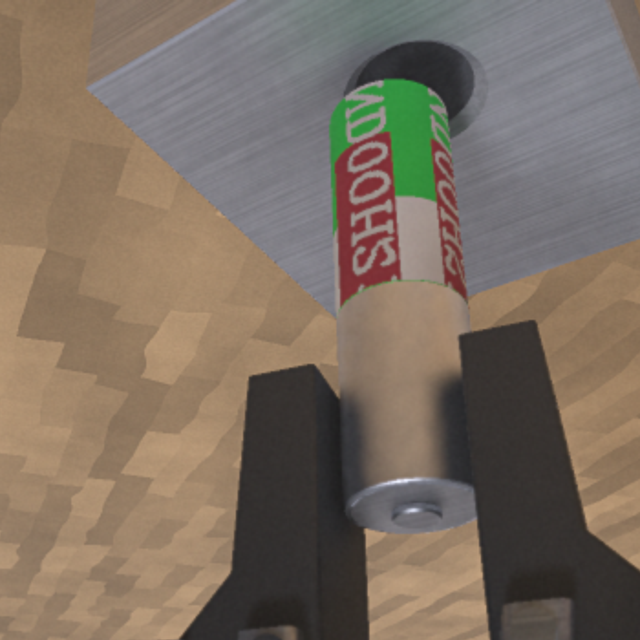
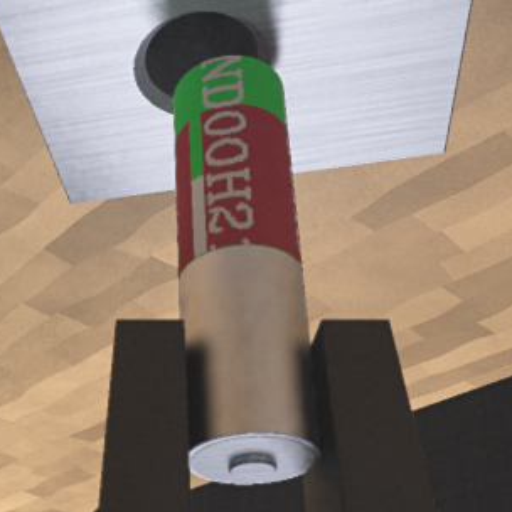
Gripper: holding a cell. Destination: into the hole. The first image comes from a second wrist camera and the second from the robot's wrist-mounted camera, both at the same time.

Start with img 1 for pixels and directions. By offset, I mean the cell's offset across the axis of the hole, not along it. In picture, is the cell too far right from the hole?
No
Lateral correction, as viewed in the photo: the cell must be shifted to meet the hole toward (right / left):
Right
